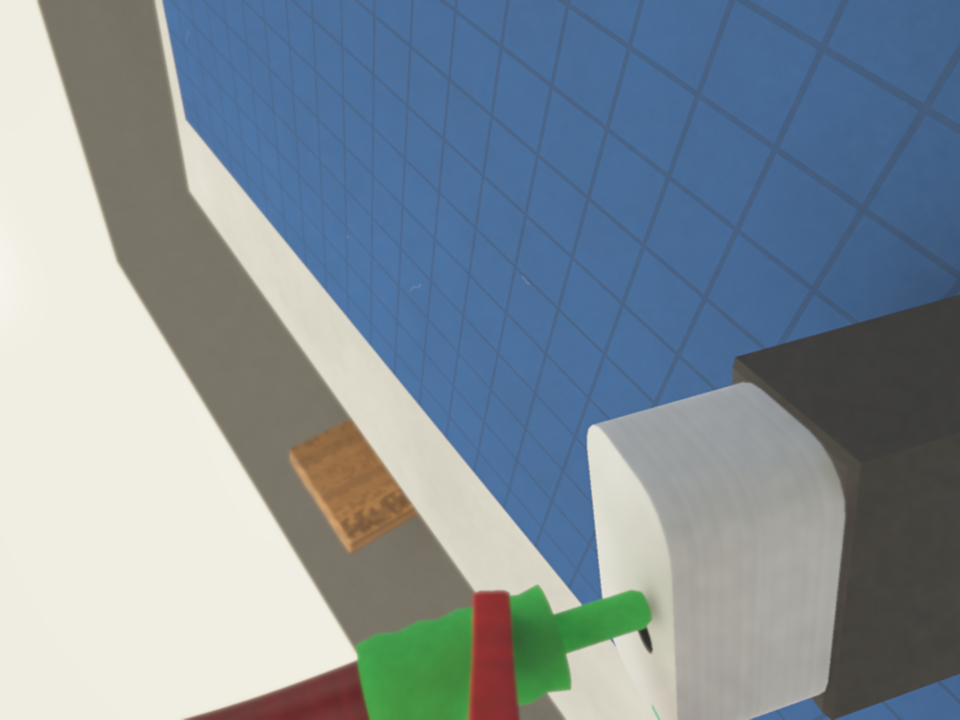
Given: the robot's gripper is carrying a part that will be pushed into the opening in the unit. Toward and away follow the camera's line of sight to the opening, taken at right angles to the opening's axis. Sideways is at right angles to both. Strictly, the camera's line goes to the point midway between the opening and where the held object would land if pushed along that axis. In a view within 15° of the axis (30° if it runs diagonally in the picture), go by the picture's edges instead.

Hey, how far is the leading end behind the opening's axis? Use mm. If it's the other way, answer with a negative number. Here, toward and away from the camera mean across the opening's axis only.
-8.4
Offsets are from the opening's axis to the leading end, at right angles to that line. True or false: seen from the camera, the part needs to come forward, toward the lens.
False
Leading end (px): [645, 606]
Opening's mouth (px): [643, 632]
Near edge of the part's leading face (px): [648, 604]
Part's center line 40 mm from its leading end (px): [348, 702]
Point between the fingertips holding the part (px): [494, 629]
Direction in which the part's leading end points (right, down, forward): [0.96, -0.25, 0.16]
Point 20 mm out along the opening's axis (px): [508, 676]
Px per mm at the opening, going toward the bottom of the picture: 7.6
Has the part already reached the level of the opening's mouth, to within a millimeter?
Yes
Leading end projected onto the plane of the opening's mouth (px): [649, 604]
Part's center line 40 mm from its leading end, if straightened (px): [348, 702]
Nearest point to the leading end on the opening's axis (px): [638, 633]
